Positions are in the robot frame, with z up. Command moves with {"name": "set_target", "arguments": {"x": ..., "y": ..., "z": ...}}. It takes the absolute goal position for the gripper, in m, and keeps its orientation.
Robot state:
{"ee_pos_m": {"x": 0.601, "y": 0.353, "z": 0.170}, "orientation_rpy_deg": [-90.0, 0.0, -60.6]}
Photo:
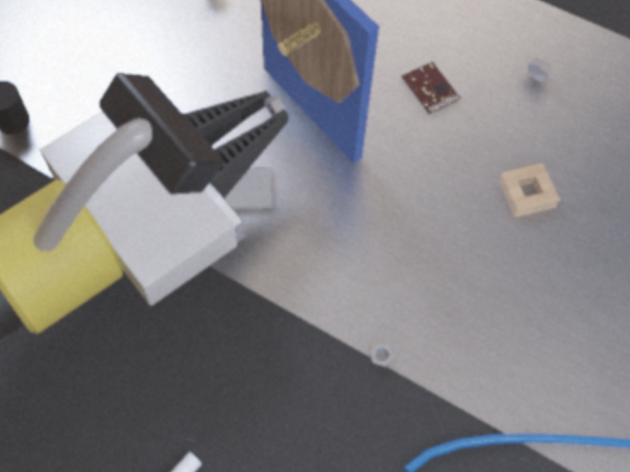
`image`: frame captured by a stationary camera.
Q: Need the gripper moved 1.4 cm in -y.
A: {"name": "set_target", "arguments": {"x": 0.601, "y": 0.339, "z": 0.170}}
